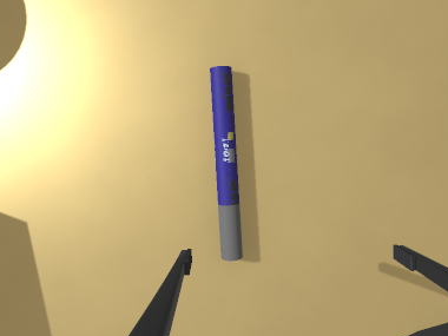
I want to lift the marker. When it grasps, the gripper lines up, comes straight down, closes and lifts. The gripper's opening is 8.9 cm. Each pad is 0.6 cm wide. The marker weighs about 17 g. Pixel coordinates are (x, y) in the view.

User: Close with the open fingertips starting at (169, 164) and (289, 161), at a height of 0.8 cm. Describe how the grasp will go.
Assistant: It's held firmly, and lifts cleanly.
